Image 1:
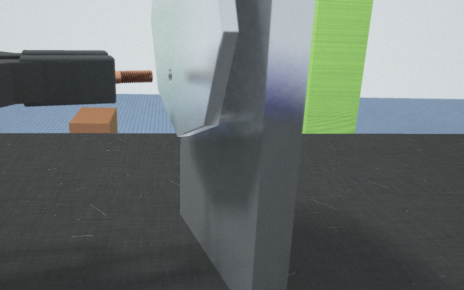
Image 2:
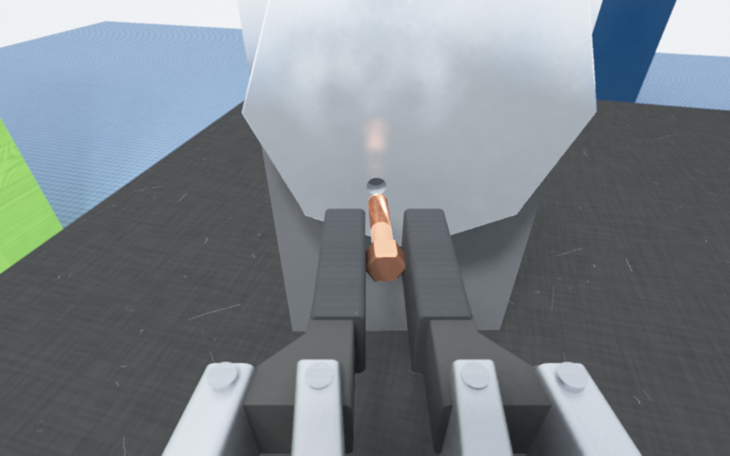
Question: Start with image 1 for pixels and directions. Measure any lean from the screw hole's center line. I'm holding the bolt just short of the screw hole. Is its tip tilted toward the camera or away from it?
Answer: Away from the camera.

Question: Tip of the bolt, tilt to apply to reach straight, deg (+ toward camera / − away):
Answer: 2°
